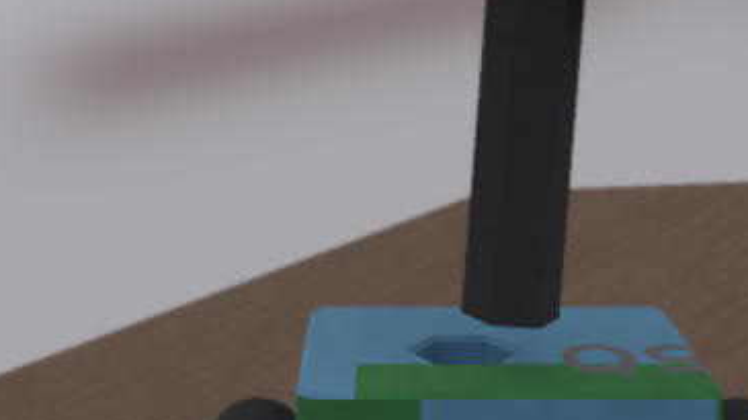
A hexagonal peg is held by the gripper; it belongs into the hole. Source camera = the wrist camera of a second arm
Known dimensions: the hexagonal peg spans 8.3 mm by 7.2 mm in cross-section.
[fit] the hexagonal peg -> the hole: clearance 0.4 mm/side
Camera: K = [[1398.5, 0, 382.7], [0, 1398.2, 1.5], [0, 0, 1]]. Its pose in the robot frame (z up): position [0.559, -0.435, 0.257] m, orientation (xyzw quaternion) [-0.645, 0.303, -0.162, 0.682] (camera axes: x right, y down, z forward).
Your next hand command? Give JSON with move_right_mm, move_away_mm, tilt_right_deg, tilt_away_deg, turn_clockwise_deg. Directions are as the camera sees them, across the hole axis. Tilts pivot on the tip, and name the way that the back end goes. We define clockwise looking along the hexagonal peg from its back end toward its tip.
{"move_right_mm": -4.0, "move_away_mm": 3.5, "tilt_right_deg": -4, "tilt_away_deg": 0, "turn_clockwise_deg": 2}

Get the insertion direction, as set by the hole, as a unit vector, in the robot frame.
[-0.14, 0.15, -0.98]

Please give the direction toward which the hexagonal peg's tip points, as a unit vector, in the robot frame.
[-0.19, 0.20, -0.96]

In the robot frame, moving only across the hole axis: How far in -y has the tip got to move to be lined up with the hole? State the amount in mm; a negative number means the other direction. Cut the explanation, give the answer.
-5.2
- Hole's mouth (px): (463, 349)
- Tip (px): (510, 315)
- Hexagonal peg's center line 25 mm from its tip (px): (533, 20)
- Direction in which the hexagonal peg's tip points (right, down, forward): [-0.07, 1.00, 0.05]
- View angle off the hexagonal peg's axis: 75 degrees
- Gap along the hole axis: 4.1 mm
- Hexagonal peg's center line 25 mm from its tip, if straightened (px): (511, 19)
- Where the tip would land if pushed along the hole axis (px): (509, 362)
